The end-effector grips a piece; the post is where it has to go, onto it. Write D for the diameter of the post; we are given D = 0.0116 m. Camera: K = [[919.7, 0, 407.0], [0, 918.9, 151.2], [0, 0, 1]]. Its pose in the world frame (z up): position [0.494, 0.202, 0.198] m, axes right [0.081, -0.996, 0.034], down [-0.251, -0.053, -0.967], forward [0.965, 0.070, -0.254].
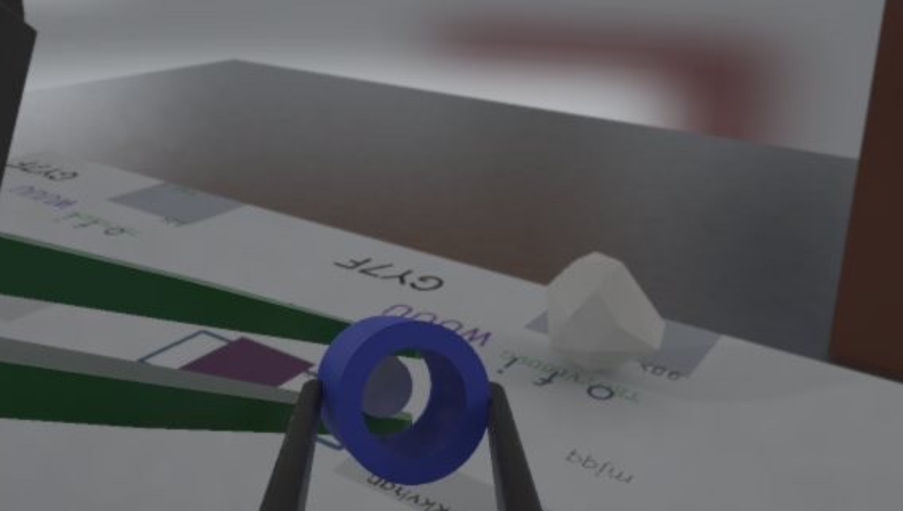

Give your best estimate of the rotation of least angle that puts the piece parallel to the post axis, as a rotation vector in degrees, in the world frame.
[-4, 0, -8]
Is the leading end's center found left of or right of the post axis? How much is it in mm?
left, 0.3 mm
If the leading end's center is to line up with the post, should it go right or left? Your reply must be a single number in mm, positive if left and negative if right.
-0.3
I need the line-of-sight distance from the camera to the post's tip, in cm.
17.9 cm
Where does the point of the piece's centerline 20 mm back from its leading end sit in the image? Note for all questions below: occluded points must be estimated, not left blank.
(413, 401)
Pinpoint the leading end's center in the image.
(384, 386)
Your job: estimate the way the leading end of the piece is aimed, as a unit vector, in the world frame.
[0.87, 0.31, -0.38]
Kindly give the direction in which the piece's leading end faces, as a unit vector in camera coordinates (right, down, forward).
[-0.25, 0.13, 0.96]
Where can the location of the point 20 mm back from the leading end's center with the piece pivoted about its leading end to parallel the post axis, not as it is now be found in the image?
(393, 399)
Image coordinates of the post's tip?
(382, 385)
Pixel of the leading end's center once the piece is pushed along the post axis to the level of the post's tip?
(380, 380)
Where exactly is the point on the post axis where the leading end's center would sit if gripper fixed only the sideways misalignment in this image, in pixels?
(386, 392)
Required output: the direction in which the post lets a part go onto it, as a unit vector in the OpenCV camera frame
[-0.10, 0.15, 0.98]
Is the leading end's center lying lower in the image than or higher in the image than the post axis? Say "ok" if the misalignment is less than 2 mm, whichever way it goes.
ok
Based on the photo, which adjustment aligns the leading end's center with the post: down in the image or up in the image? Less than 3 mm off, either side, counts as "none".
none
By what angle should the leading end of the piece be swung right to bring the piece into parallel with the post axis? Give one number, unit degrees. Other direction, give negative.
9
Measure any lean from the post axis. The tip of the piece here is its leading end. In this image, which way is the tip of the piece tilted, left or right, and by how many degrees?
Left, 9 degrees
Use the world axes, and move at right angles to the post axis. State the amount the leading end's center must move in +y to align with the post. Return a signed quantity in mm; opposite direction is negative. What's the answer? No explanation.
-0.3
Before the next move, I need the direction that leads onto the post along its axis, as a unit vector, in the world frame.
[0.90, 0.16, -0.40]
